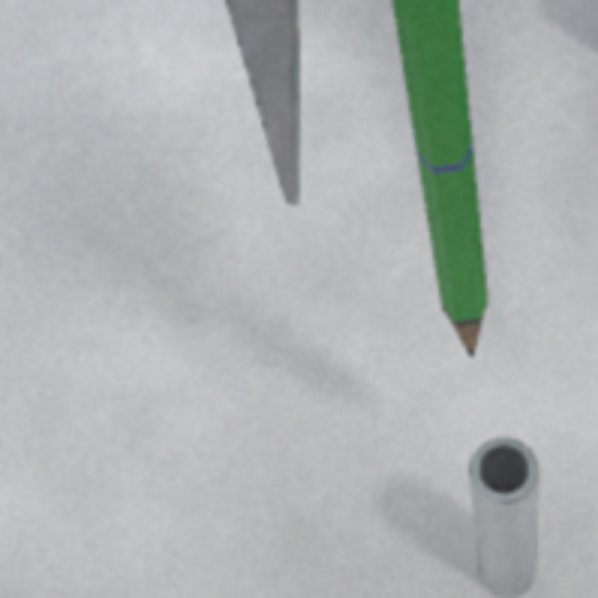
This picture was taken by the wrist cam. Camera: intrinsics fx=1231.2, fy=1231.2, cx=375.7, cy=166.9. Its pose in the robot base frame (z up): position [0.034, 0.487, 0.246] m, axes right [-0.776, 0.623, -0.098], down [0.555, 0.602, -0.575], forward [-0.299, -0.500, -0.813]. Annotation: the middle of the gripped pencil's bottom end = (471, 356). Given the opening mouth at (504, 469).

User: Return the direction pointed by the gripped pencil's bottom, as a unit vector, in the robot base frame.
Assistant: [-0.01, 0.02, -1.00]
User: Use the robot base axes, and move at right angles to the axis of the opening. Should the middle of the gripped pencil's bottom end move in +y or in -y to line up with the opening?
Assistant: +y
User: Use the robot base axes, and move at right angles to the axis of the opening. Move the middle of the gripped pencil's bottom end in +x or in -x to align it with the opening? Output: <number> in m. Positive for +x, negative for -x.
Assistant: 0.0091
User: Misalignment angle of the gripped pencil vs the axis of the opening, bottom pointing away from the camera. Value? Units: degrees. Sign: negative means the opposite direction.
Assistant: -0.6
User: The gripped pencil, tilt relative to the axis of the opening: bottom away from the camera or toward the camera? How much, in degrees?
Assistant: toward, 0.6°
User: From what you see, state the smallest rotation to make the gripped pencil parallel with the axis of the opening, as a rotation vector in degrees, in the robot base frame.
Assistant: [-1, -1, 0]
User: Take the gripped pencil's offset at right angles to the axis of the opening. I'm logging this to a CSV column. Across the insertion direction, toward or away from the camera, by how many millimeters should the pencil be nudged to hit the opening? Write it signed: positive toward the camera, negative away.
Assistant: 19.9
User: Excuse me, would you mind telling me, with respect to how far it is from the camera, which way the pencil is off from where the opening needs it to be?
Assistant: Too far from the camera
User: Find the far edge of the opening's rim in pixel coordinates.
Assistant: (502, 445)
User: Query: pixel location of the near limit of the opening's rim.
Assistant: (505, 493)
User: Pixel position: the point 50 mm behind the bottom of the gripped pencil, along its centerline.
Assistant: (450, 191)
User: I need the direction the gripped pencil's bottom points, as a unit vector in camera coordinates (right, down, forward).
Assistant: [0.12, 0.58, 0.80]
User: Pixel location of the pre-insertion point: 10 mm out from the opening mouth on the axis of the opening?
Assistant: (503, 445)
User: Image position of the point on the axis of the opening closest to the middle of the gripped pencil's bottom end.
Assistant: (503, 465)
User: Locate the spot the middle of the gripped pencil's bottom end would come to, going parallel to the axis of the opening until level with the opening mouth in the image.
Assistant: (472, 360)
